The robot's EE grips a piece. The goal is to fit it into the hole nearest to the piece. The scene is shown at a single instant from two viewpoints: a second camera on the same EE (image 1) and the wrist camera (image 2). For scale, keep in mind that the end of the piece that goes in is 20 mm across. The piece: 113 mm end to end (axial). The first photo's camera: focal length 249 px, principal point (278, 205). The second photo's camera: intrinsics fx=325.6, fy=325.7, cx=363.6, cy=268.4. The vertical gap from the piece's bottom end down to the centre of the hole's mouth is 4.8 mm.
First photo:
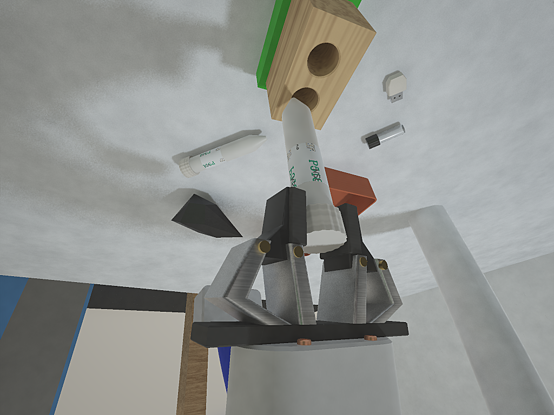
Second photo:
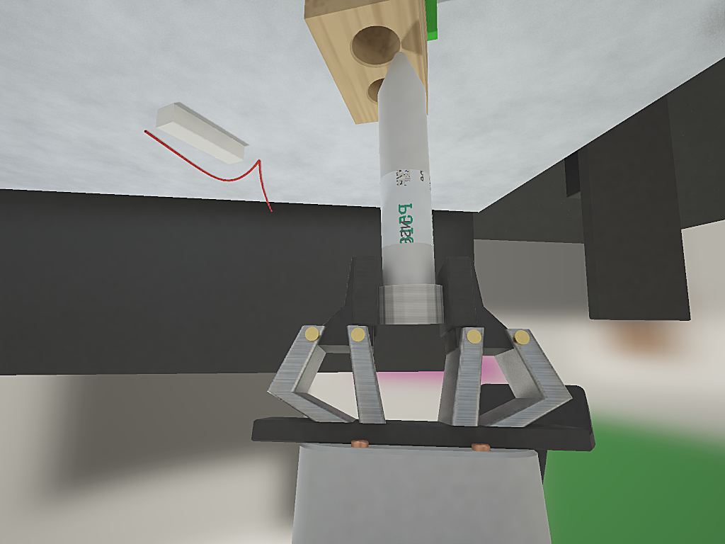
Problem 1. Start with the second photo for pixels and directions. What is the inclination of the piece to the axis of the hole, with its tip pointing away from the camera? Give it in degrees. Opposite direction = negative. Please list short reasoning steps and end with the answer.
If it were straight, the piece would be seen about 50° from end-on
It's seen about 49° from end-on
Its rear end leans 50 - 49 = 1° nearer to the camera, so its tip points further from the camera
Final answer: 1

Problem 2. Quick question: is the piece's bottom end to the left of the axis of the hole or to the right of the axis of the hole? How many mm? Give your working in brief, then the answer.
Tip at (399, 56), hole at (376, 48)
Gap along the axis ≈ 4.8 mm
Pushed straight in, it lands at (399, 46)
Its miss has a component of 23.9 px to the right
Scale that way ≈ 2.31 px/mm
Offset = 23.9 / 2.31 = 10.3 mm
Final answer: 10.3 mm right

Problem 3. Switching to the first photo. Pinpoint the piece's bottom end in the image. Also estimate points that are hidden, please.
(293, 100)

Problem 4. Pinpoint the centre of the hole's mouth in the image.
(304, 101)

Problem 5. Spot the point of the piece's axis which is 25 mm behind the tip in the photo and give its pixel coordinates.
(297, 122)

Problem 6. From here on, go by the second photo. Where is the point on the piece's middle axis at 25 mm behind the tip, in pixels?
(402, 109)

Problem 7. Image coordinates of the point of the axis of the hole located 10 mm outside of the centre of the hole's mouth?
(375, 69)

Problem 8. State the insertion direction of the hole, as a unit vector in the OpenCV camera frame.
[0.01, -0.99, 0.12]

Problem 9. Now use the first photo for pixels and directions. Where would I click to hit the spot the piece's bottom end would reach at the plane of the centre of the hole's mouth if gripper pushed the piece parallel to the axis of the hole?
(292, 97)
